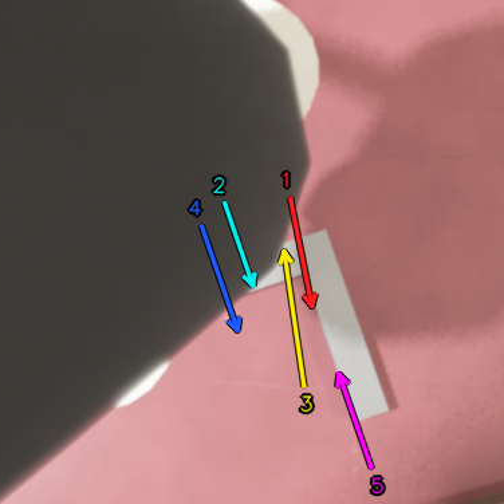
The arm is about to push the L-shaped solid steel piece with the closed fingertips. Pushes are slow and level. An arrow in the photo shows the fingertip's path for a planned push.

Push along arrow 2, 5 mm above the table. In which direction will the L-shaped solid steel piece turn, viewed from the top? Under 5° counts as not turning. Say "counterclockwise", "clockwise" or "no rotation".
counterclockwise
